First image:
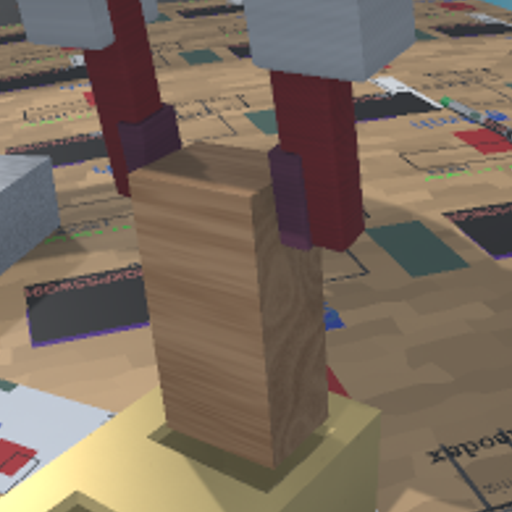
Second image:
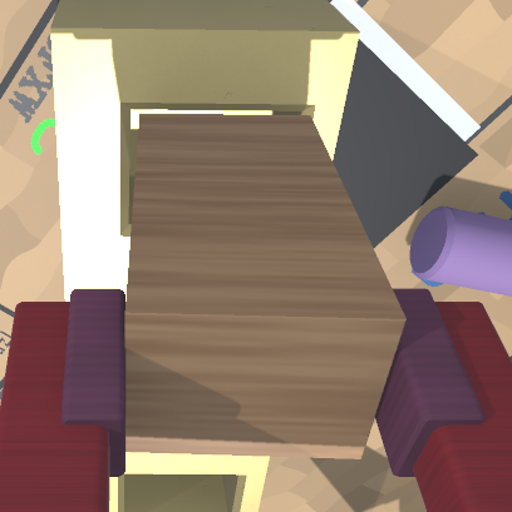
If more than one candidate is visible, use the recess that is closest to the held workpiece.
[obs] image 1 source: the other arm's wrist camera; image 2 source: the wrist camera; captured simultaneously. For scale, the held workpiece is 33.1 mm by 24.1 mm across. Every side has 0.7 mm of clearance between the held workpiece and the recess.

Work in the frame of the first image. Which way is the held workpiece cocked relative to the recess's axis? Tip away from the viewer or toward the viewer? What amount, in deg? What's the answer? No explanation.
Toward, 1.3 degrees

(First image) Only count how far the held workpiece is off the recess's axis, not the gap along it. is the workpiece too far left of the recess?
no

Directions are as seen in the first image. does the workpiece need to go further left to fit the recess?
yes

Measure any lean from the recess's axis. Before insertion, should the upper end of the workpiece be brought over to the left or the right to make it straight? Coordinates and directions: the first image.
right

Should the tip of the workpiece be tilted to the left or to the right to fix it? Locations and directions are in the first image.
The tip should be tilted to the left.

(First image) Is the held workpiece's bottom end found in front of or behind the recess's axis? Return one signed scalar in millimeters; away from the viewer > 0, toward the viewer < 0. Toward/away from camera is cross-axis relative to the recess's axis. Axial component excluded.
+1
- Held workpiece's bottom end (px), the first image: [247, 423]
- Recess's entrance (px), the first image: [240, 433]
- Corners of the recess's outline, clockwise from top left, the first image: [156, 436], [218, 388], [325, 431], [266, 486]
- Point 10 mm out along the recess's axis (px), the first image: [238, 402]
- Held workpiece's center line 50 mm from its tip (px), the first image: [229, 241]
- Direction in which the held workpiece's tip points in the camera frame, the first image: [0.10, 0.87, 0.48]
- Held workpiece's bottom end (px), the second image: [219, 172]
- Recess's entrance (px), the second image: [211, 174]
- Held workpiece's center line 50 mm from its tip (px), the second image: [240, 312]
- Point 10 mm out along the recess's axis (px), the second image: [216, 195]
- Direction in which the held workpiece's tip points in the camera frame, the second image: [0.04, -0.64, 0.77]
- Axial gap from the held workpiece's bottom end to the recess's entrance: 3 mm
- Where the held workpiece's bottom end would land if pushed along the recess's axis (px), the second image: [217, 167]
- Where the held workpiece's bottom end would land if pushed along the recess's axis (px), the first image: [248, 432]
